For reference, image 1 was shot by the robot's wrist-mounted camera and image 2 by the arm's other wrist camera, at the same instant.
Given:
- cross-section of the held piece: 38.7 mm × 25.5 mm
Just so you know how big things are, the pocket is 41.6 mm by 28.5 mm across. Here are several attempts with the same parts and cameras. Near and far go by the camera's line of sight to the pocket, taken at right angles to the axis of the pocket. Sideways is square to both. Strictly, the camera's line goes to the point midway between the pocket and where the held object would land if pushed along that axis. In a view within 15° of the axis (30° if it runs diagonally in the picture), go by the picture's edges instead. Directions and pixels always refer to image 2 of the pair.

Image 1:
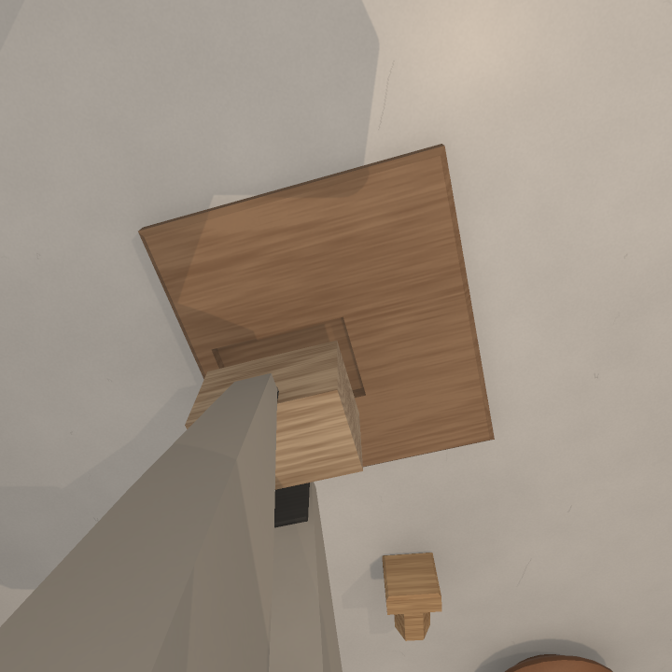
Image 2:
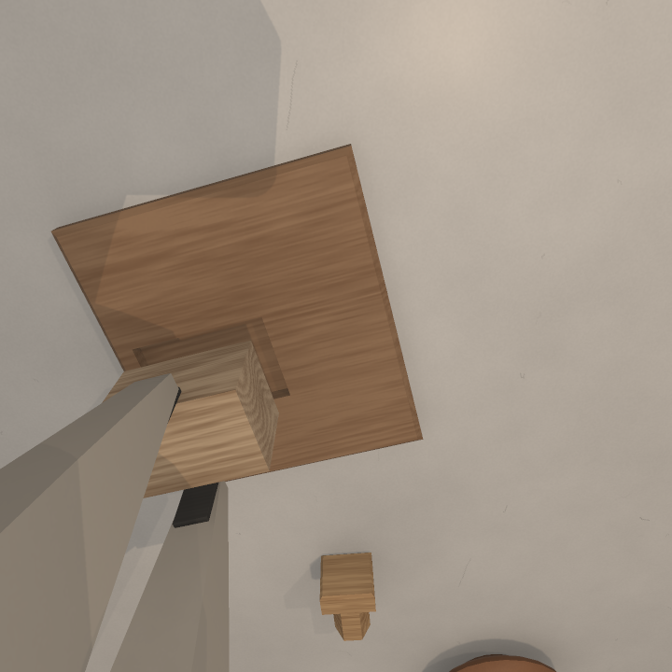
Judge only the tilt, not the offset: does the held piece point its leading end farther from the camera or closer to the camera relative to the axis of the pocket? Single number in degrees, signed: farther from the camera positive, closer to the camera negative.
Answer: 0
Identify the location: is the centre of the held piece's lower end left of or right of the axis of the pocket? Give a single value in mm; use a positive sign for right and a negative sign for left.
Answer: -0.5
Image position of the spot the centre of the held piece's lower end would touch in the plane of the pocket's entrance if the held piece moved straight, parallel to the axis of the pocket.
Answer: [210, 374]

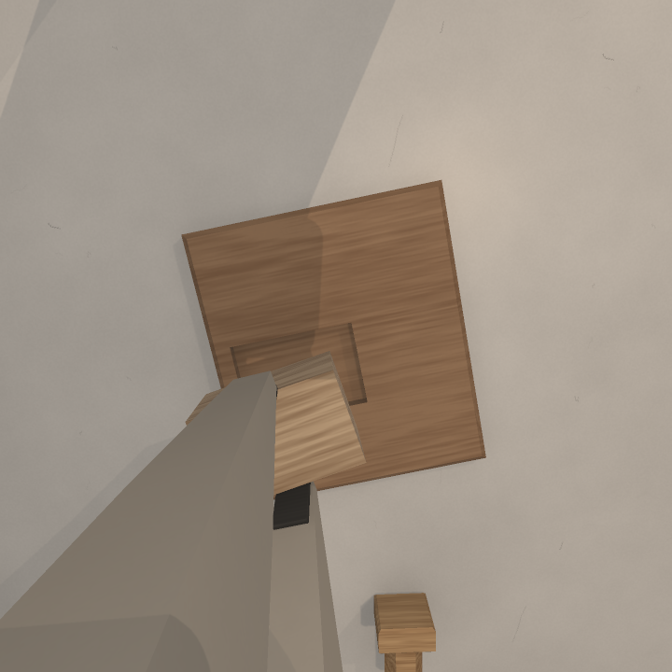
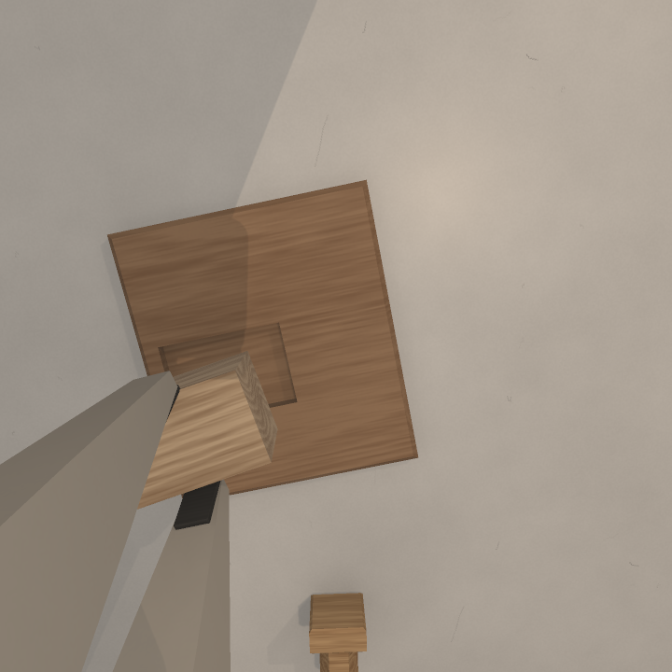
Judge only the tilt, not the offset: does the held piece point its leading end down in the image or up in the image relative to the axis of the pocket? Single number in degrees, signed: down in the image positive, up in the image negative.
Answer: 2
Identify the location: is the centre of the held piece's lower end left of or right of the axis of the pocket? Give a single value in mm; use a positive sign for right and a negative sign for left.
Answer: -3.9
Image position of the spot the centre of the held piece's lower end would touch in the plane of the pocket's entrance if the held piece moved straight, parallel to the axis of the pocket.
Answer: [217, 389]

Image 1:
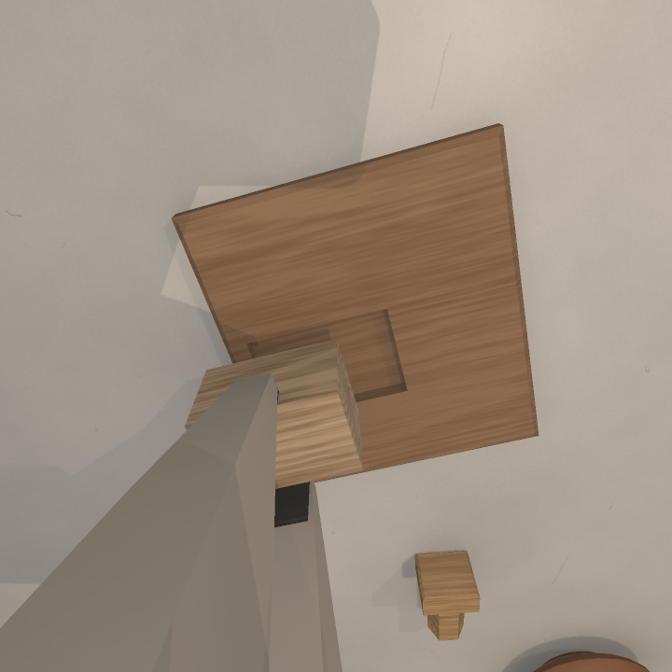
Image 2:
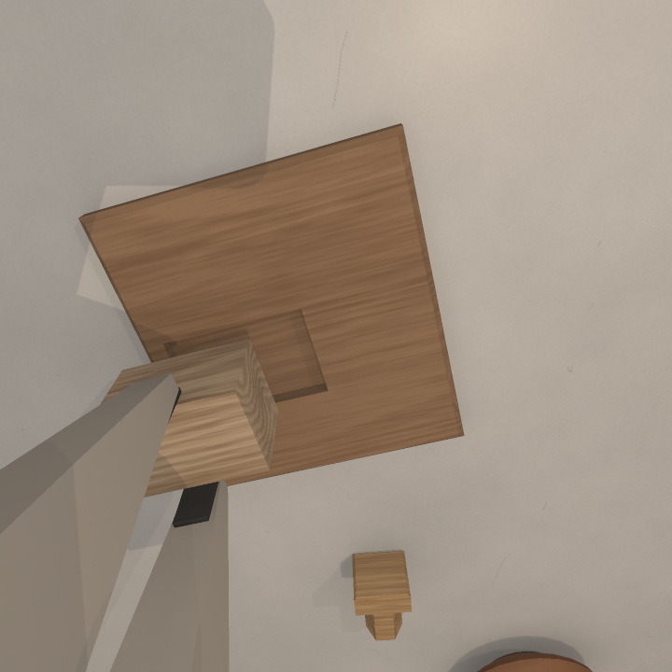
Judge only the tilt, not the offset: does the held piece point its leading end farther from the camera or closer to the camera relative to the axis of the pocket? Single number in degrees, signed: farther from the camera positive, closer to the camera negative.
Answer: 0
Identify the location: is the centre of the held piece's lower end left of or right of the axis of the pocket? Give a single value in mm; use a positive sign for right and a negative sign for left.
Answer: -10.5
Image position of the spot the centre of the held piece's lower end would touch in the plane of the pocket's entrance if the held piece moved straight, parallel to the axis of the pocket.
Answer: [205, 383]
